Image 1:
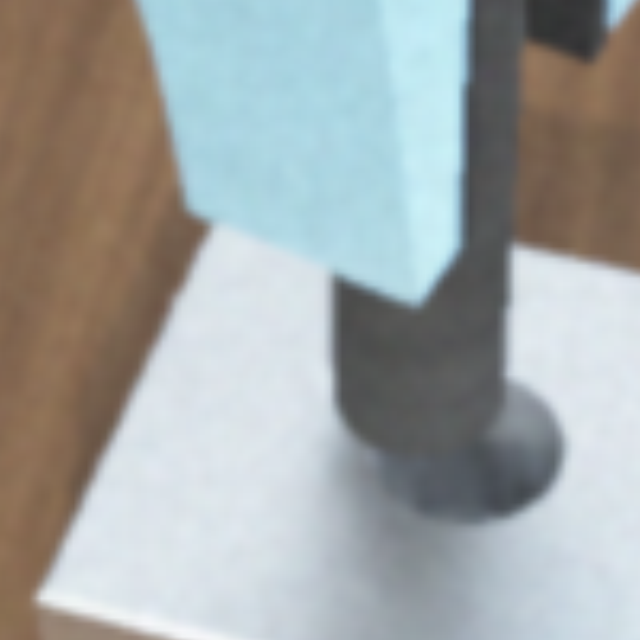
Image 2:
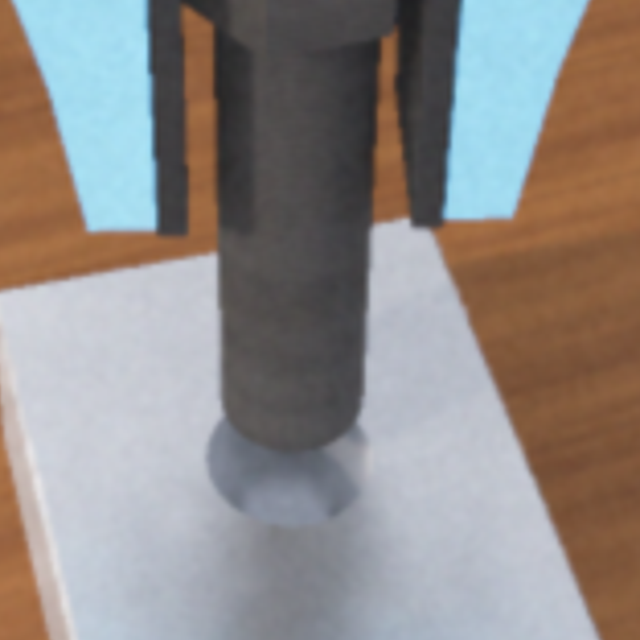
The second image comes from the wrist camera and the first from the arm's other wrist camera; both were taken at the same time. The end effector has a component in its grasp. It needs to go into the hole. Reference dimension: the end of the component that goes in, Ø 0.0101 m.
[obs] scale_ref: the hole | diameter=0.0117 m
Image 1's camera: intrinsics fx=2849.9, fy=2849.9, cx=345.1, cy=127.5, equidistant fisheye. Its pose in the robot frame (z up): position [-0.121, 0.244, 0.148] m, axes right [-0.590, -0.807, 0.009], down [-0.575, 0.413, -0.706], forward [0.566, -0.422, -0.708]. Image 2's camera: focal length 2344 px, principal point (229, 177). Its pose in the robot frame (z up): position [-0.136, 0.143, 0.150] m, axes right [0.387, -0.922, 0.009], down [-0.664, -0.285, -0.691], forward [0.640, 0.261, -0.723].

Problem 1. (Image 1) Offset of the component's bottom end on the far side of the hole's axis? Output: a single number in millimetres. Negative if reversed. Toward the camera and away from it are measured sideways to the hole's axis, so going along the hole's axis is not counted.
1.8

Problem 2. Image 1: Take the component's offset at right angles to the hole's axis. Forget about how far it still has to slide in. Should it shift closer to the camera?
Yes

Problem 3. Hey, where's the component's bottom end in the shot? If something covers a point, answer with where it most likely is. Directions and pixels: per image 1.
(418, 405)

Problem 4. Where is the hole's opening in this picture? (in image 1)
(466, 444)

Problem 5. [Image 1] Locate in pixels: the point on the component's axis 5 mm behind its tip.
(419, 351)

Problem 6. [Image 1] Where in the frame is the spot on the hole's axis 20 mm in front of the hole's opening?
(481, 210)

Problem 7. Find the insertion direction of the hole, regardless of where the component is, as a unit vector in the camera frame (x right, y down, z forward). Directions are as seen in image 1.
[-0.01, 0.71, 0.71]

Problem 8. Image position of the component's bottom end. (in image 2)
(291, 407)

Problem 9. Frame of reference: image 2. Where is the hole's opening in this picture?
(288, 457)

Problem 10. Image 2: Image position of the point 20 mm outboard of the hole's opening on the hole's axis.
(297, 267)

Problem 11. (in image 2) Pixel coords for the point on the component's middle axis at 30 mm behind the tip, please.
(296, 100)

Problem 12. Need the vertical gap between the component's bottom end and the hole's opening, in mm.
1.2 mm

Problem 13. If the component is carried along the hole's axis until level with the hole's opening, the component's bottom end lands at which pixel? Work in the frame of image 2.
(291, 418)

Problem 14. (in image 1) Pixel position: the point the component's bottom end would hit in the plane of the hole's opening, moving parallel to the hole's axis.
(418, 418)
